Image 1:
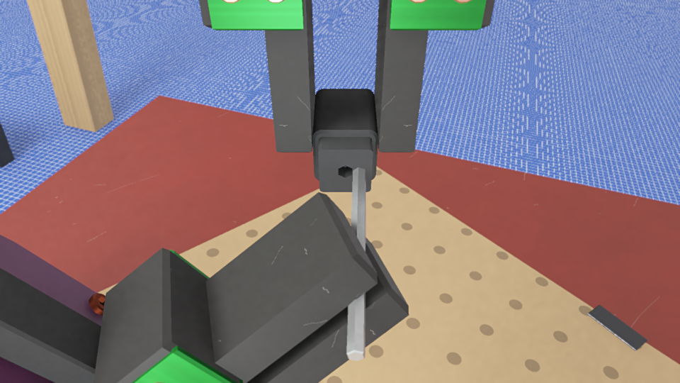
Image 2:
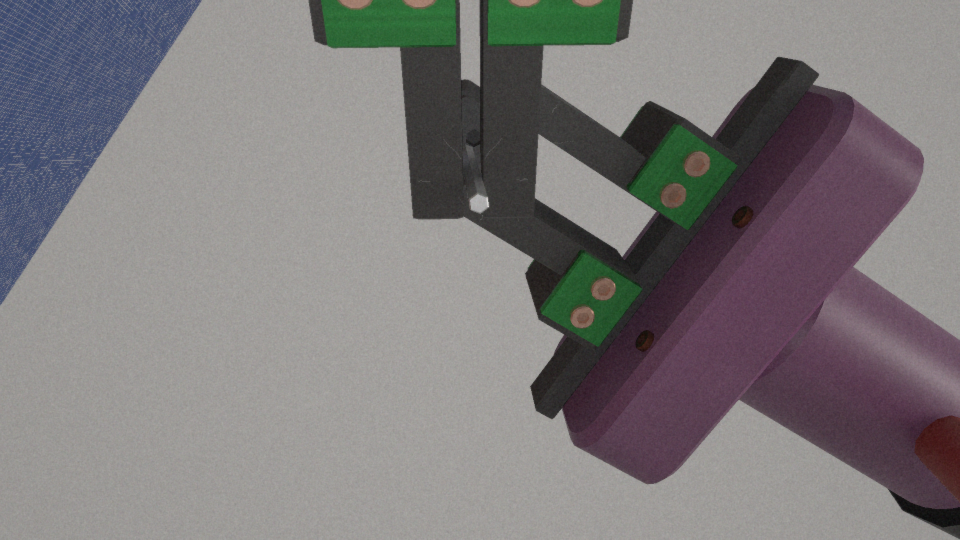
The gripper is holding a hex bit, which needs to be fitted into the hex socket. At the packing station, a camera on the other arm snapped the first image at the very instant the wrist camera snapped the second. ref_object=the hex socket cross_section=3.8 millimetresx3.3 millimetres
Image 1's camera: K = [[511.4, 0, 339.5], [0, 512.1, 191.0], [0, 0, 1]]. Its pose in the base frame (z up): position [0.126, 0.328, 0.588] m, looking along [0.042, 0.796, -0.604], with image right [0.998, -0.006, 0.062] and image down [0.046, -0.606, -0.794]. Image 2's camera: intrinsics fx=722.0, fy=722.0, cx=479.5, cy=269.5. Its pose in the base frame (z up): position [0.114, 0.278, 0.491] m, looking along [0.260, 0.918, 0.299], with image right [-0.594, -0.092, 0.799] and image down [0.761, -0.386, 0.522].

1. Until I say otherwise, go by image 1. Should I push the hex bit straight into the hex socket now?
Not yet. Swing the hex bit's tail end 2° right, pivoting on its tip. Roll it 10° clockwise, as seen from its tail end. Shift the hex bit 3.2 mm left. Then guide it straight in.
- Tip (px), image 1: (359, 172)
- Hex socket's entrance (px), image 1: (345, 171)
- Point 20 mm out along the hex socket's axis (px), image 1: (346, 235)
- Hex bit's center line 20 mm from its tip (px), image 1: (358, 234)
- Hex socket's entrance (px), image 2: (474, 138)
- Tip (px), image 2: (466, 151)
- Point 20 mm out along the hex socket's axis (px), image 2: (475, 156)
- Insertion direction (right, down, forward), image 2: [-0.02, -0.34, 0.94]
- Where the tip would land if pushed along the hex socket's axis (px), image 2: (466, 151)
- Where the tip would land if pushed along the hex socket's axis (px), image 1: (359, 171)
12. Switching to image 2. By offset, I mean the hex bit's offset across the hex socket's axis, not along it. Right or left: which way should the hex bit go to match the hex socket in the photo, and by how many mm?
Right, 1.7 mm
